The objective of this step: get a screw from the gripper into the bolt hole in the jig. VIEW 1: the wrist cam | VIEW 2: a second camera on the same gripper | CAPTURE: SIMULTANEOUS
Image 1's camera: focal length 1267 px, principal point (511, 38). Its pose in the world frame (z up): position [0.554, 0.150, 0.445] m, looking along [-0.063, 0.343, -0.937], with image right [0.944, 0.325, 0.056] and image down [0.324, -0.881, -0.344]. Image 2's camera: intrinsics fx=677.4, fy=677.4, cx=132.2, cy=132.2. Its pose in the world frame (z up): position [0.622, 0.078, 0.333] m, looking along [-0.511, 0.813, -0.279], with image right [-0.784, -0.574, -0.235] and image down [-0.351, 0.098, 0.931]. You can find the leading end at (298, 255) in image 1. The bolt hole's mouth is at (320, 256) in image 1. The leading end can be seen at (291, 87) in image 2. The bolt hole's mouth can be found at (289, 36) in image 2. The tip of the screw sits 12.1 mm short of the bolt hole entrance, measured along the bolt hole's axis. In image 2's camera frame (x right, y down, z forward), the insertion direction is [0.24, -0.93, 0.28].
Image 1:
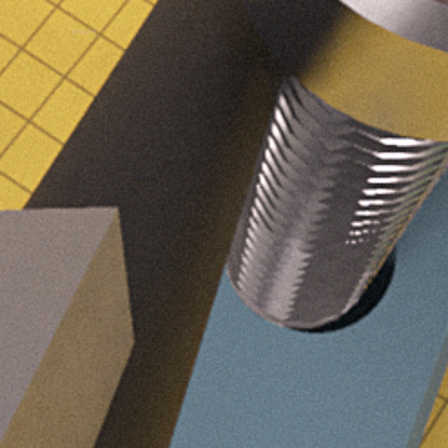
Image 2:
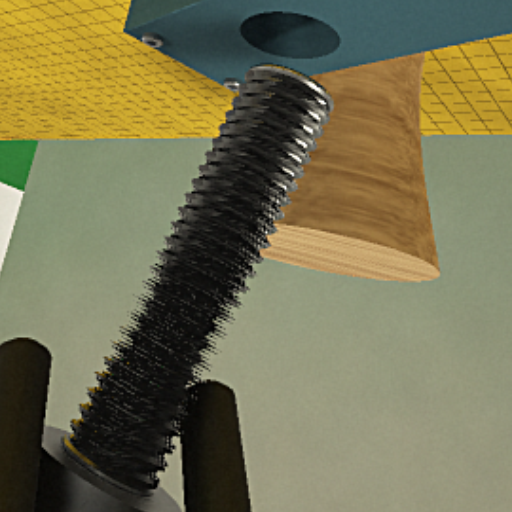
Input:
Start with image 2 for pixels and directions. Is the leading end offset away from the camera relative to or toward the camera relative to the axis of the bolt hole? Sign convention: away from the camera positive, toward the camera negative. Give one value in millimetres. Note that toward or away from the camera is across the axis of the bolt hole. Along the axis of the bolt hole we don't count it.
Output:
-1.2
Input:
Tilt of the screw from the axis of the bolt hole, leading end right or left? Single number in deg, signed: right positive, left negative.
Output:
14.0
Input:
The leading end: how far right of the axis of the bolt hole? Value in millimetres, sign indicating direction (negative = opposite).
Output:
2.4
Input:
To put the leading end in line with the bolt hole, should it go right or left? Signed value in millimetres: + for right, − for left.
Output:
-2.4
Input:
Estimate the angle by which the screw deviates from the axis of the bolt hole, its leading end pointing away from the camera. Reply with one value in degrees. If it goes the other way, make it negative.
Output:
0.0
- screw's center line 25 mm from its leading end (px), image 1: (326, 194)
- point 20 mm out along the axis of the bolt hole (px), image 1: (306, 227)
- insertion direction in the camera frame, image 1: [-0.06, 0.34, 0.94]
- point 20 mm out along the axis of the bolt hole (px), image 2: (272, 121)
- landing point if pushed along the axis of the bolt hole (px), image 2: (301, 35)
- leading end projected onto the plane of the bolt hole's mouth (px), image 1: (307, 271)
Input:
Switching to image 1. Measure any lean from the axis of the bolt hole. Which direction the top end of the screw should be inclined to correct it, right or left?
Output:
It should be inclined to the left.
